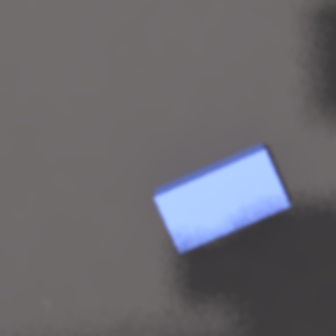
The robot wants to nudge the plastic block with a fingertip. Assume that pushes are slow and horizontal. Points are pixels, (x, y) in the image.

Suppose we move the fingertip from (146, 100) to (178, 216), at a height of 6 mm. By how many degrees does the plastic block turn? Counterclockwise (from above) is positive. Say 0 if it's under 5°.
44
